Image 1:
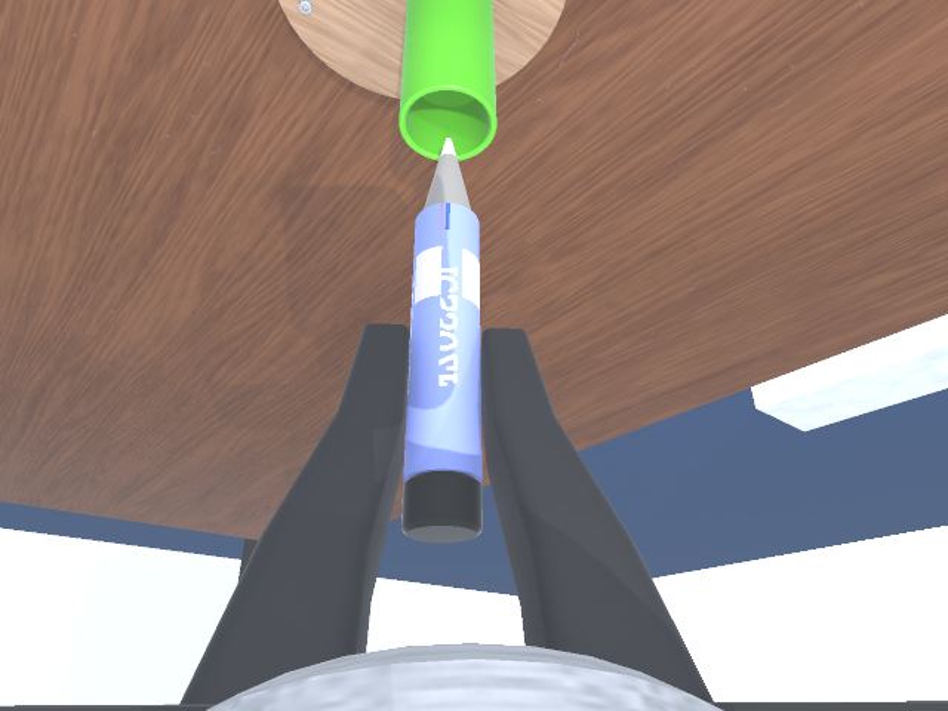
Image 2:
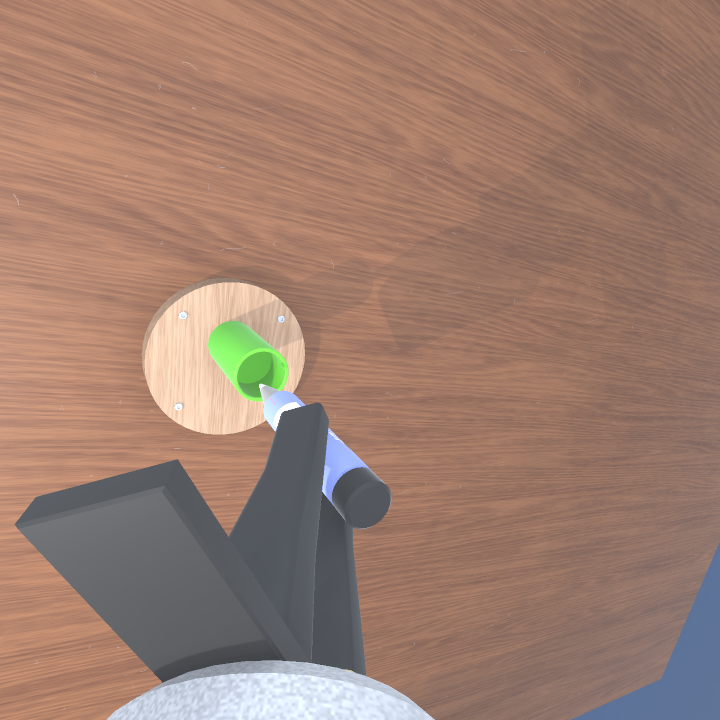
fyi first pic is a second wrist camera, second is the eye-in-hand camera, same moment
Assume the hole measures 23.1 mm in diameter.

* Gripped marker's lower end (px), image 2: (260, 385)
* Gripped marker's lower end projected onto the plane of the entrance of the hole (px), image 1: (449, 116)
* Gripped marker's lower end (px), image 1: (448, 139)
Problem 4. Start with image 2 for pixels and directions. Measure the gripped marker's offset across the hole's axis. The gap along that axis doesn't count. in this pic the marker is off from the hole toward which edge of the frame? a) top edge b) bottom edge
b
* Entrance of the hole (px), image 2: (262, 375)
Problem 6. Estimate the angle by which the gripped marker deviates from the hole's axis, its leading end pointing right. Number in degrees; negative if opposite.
0
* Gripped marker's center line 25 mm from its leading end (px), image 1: (447, 213)
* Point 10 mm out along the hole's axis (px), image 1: (447, 153)
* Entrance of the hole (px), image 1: (447, 126)
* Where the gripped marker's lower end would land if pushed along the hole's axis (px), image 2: (255, 378)
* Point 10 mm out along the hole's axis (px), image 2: (268, 382)
